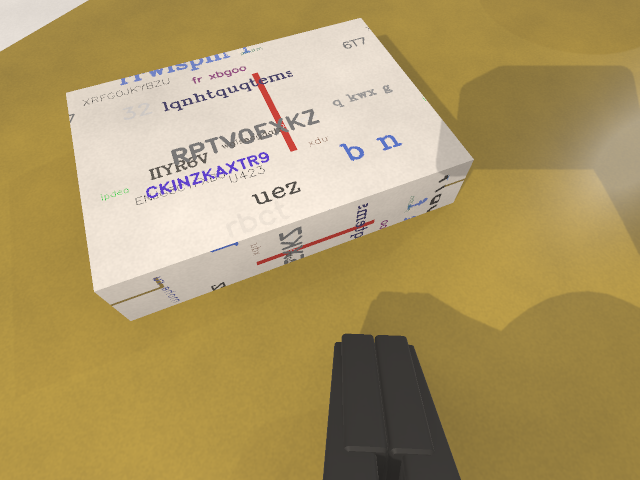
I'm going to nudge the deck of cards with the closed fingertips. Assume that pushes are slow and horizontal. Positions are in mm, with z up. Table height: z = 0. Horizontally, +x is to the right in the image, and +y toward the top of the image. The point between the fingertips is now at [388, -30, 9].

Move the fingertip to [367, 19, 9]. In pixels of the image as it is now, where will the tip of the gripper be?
[283, 191]

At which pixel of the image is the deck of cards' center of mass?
[261, 148]

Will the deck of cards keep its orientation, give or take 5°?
Yes
